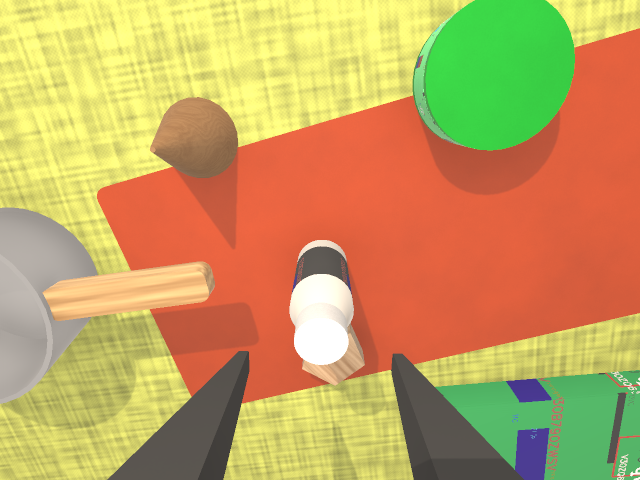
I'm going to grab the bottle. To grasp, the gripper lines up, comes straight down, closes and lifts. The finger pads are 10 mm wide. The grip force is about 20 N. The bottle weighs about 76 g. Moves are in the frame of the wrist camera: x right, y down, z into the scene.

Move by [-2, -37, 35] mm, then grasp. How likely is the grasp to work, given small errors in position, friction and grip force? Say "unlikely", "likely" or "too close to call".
unlikely
